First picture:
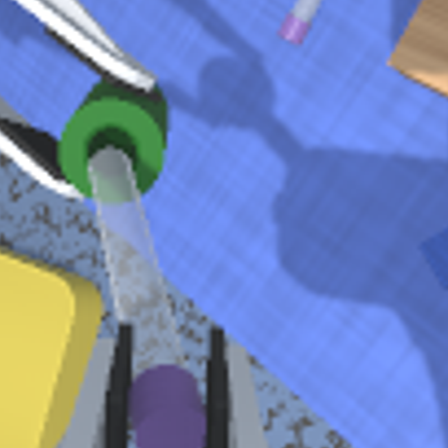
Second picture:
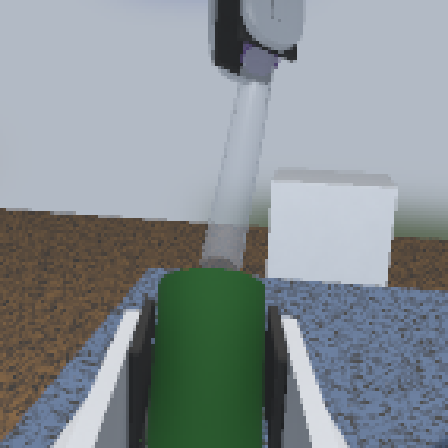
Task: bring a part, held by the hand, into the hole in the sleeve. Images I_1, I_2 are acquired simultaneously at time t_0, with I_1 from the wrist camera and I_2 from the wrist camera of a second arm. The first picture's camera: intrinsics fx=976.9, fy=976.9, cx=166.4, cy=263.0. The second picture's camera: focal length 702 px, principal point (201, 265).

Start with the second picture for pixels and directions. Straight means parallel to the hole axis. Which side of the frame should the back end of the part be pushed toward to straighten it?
Left

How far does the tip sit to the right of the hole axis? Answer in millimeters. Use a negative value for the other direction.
+2

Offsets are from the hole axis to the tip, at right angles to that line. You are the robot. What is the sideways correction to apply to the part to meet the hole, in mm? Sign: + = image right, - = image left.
-2 mm

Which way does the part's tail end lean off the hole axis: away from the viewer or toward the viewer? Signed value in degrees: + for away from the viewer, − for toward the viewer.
+16.4

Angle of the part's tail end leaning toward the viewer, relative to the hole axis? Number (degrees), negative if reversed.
-16.4

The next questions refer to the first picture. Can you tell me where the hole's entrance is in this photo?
(111, 152)

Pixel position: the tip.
(109, 165)

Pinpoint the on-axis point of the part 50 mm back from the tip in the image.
(136, 283)

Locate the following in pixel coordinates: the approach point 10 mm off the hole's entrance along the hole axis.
(108, 161)

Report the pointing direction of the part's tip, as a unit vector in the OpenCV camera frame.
[-0.15, -0.53, 0.84]

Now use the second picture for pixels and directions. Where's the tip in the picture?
(219, 268)

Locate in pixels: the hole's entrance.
(211, 287)

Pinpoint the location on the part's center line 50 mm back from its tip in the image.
(246, 128)

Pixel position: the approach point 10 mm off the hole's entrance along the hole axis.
(213, 247)

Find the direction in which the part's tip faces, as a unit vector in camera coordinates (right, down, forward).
[-0.17, 0.78, -0.60]

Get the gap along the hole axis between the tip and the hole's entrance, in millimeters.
5 mm

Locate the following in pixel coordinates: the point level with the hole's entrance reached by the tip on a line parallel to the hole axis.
(219, 288)

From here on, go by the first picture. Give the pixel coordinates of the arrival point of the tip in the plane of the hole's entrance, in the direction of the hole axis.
(110, 160)

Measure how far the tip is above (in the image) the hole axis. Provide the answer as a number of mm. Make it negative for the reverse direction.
-2

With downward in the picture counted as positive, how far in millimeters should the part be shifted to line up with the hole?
-2 mm
